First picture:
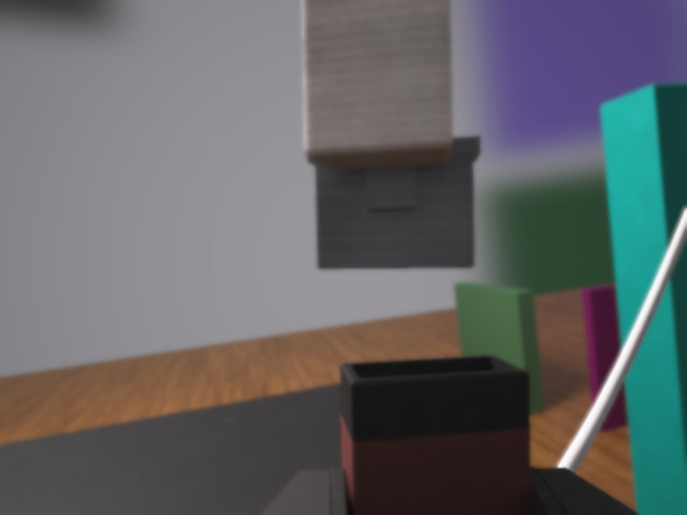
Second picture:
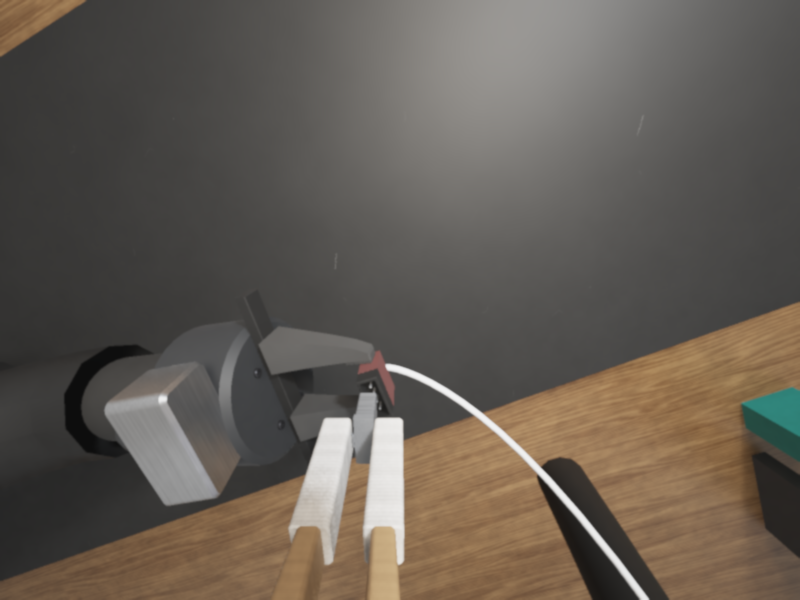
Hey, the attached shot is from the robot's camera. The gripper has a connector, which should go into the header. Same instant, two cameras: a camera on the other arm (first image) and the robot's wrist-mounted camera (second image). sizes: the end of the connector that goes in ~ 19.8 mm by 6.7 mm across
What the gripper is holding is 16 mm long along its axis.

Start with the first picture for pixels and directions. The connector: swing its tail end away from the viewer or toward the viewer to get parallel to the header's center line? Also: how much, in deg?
0°

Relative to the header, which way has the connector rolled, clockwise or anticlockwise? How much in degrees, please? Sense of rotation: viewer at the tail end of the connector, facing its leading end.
19° clockwise

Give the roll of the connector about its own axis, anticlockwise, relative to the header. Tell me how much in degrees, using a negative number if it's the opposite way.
-19

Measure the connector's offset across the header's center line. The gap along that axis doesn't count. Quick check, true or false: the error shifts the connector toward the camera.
True

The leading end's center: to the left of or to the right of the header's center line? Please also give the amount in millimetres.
4 mm left

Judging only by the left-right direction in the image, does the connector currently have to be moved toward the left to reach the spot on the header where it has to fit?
No

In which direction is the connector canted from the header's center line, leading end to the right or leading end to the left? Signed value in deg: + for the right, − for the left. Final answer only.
0

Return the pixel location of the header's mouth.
[429, 366]

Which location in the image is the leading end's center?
[395, 267]

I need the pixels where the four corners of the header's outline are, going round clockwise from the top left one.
[349, 364], [489, 356], [515, 369], [359, 378]

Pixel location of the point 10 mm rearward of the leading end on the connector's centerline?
[393, 191]

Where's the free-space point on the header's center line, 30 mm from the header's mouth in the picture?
[426, 141]

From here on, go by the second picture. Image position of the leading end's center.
[368, 412]

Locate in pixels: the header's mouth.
[375, 400]

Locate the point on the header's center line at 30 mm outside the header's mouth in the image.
[369, 452]

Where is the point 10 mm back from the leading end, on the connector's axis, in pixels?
[366, 430]

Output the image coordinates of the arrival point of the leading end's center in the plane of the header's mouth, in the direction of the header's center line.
[371, 392]

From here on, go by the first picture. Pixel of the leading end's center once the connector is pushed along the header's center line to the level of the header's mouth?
[396, 368]
